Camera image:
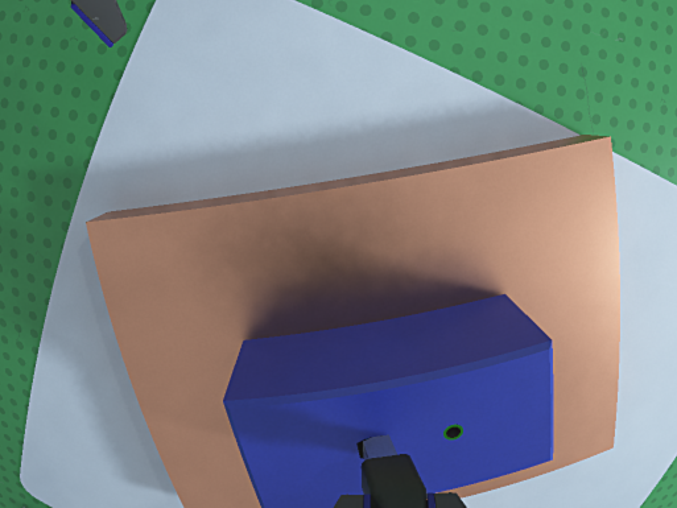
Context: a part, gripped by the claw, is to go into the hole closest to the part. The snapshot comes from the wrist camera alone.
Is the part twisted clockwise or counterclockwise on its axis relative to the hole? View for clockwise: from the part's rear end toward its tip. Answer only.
clockwise

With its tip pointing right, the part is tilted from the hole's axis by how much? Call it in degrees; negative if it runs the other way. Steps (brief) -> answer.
Tip at (375, 446)
20 mm back along its center line: (393, 491)
If it were straight, that would be at (384, 493)
The difference has a component of 9.2 px right
At about 4.1 px/mm, that's 9.2 / 4.1 = 2.2 mm
Its rear end leans asin(2.2 / 20) = 6° that way, so its tip points left
Final answer: -6

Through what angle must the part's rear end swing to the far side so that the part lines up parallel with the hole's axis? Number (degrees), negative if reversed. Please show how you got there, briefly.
Tip at (375, 446)
20 mm back along its center line: (393, 491)
If it were straight, that would be at (384, 493)
The difference has a component of 0.2 px to the near side
At about 2.63 px/mm, that's 0.2 / 2.63 = 0.1 mm
Its rear end leans asin(0.1 / 20) = 0° that way
Final answer: 0
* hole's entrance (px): (372, 448)
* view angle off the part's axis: 40°
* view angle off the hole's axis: 40°
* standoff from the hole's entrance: 0.6 mm
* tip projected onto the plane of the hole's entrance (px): (375, 445)
